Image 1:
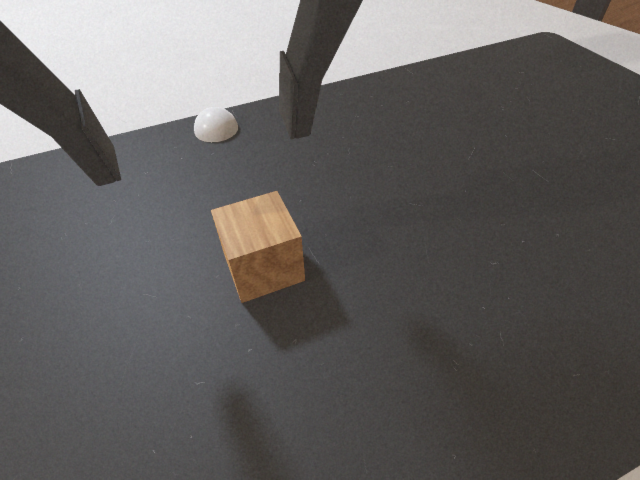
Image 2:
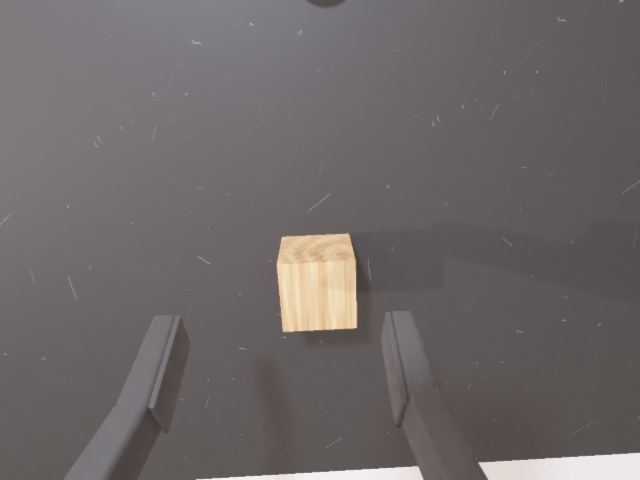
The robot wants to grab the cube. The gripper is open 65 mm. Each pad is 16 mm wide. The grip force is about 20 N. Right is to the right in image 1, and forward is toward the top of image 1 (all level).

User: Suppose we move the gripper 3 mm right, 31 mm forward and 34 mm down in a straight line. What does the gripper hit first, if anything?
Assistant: Nothing
